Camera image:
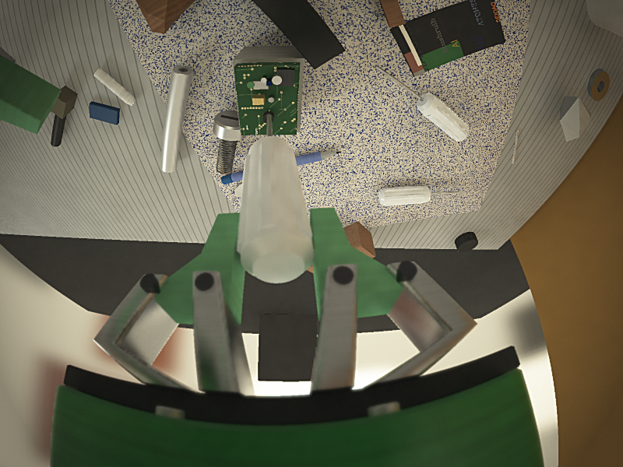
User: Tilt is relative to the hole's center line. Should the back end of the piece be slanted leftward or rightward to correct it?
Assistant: It should be slanted leftward.
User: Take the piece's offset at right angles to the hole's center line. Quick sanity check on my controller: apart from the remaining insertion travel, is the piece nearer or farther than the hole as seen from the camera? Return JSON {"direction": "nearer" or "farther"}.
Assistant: {"direction": "nearer"}
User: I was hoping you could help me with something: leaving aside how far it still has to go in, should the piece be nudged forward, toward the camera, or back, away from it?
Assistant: back
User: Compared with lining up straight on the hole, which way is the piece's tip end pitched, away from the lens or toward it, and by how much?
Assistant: Away from the lens, 10°
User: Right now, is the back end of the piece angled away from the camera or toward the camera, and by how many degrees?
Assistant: Toward the camera, 10 degrees
